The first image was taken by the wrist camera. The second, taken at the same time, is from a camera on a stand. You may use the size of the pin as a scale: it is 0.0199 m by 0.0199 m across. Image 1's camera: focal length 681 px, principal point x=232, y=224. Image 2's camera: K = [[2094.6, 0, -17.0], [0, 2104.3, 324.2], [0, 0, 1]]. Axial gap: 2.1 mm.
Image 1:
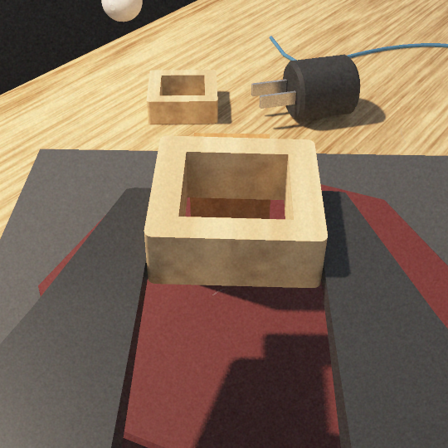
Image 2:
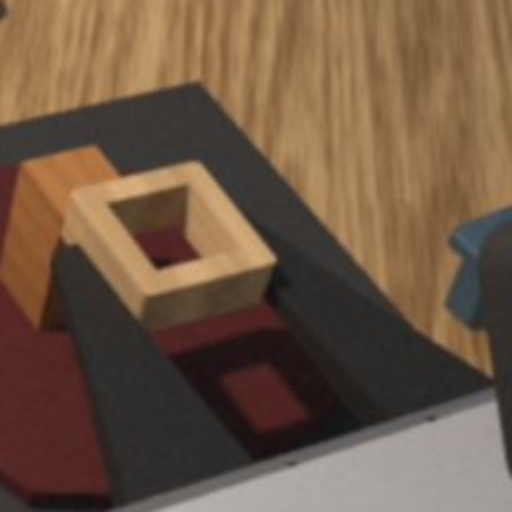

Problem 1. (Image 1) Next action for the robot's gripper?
Move the held collar 1.2 mm to the left and 33.4 mm further from the camera. Then guide it straight on.

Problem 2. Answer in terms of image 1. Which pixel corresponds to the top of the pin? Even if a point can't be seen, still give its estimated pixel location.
x=231, y=153

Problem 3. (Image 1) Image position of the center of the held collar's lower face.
x=235, y=230

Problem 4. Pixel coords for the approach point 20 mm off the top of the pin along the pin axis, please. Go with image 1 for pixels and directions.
x=232, y=81

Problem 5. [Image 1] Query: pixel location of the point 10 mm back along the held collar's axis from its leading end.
x=236, y=192

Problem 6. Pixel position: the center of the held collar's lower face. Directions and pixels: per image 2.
x=160, y=267

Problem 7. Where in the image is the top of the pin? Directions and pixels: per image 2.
x=79, y=180

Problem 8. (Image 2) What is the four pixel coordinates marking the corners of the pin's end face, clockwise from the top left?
x=20, y=162, x=94, y=145, x=137, y=198, x=62, y=217

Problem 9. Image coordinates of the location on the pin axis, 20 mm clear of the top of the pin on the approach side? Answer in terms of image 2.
x=94, y=112

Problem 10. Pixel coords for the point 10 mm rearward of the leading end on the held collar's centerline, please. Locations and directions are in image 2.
x=170, y=234

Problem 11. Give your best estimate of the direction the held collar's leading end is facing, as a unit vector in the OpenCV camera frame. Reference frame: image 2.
[-0.17, 0.69, 0.70]

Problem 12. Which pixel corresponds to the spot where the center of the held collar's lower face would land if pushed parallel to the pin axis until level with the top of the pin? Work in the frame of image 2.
x=158, y=273

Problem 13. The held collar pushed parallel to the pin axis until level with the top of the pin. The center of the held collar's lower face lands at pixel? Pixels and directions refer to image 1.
x=235, y=237

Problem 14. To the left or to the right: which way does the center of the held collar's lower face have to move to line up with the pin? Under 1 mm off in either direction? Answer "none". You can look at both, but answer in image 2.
left

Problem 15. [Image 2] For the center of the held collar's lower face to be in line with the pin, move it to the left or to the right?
left

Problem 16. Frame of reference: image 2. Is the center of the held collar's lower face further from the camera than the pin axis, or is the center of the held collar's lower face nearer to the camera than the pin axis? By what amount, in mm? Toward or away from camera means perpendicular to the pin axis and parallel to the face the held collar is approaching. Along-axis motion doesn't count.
nearer, 24.9 mm

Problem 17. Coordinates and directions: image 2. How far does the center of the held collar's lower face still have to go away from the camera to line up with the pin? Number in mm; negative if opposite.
24.9
